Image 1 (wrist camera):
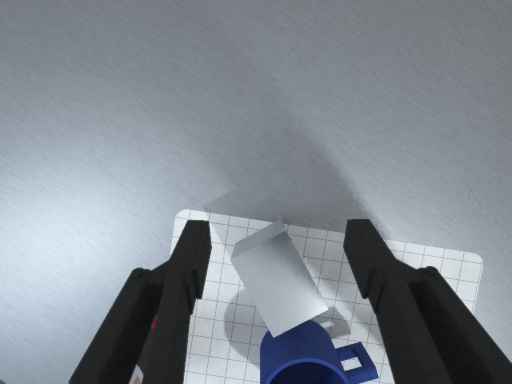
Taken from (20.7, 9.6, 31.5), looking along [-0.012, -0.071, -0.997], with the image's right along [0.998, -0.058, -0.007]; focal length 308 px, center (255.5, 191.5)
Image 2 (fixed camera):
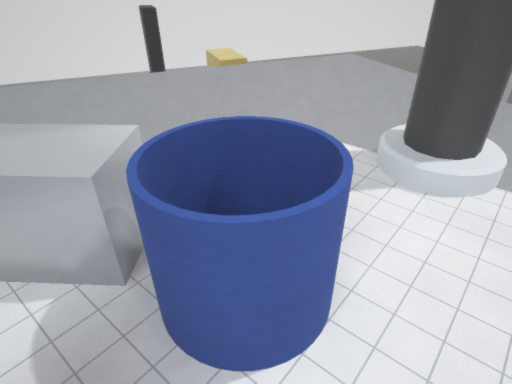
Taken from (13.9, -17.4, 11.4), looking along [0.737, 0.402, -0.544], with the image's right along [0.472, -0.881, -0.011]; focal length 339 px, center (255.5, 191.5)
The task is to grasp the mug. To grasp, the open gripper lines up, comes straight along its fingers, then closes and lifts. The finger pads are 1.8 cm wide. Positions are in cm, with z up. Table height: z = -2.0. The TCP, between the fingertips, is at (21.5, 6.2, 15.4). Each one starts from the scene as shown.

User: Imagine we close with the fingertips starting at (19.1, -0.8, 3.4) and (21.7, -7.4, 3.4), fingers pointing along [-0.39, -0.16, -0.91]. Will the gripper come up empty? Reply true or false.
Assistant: true

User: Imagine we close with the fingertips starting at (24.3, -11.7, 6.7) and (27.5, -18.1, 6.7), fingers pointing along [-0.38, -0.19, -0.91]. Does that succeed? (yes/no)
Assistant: no

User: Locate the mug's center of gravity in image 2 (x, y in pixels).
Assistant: (247, 234)

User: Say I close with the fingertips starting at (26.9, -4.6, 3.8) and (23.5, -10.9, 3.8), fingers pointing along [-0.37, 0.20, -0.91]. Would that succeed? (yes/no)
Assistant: yes

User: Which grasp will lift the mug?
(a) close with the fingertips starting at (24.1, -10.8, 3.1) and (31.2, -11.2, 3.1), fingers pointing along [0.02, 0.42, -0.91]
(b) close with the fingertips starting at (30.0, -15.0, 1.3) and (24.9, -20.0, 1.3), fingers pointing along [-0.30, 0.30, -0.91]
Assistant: (a)

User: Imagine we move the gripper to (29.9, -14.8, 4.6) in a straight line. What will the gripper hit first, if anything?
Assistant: The mug
